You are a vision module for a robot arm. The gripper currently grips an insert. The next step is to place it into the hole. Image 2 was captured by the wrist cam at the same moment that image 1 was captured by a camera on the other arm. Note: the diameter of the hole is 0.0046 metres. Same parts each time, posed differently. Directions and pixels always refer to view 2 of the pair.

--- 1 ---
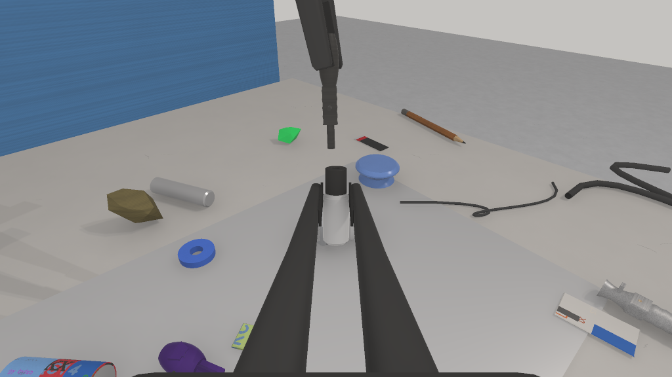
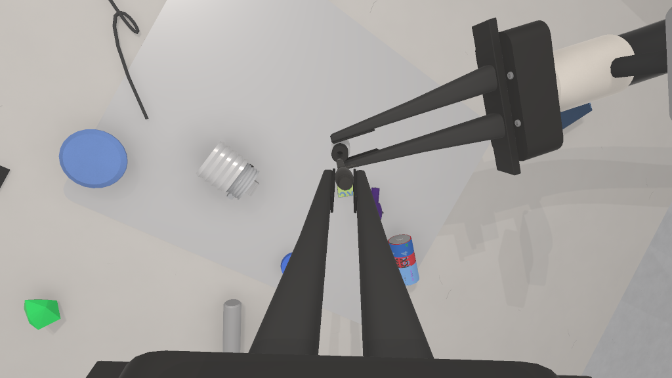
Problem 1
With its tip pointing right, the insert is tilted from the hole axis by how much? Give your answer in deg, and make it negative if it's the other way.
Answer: -4

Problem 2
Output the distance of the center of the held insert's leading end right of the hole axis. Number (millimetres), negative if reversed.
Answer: 0.1

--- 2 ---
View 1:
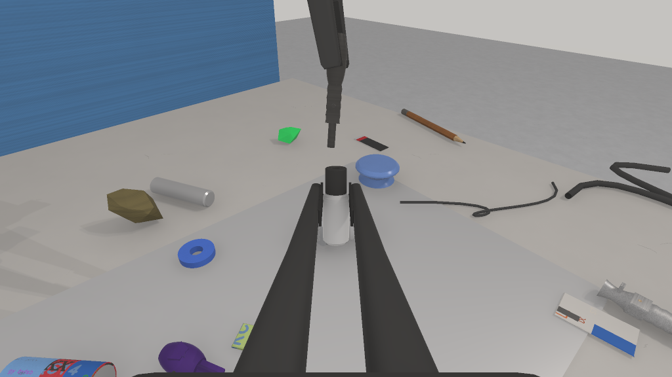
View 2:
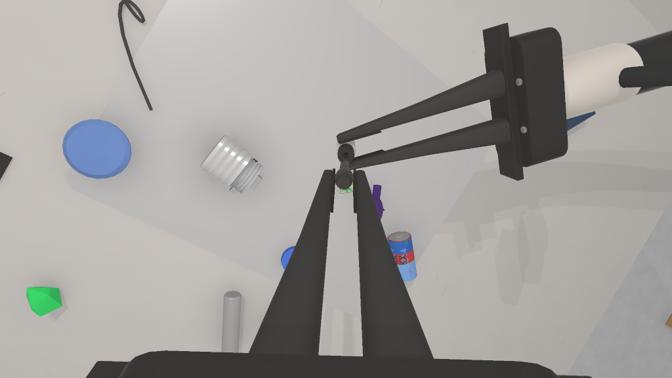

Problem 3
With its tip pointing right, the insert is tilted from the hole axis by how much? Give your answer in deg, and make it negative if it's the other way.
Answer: 1

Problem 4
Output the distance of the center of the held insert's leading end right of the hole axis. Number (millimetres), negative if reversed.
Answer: 0.0
